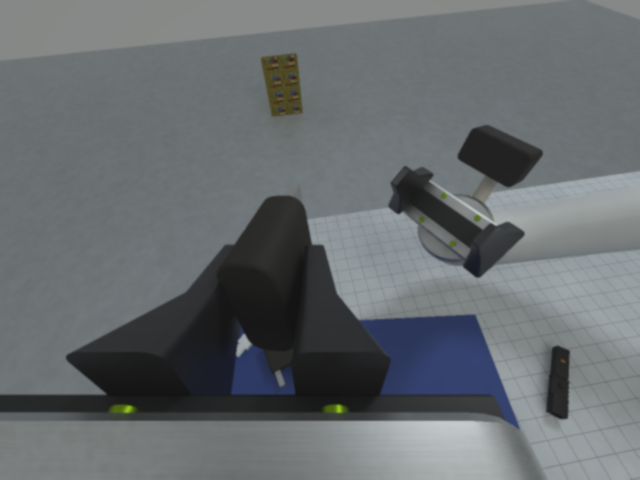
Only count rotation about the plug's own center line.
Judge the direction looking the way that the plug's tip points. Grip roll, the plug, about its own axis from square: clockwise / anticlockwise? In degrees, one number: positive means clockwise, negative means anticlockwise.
-8
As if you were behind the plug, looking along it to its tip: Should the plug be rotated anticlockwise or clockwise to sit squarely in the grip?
Clockwise
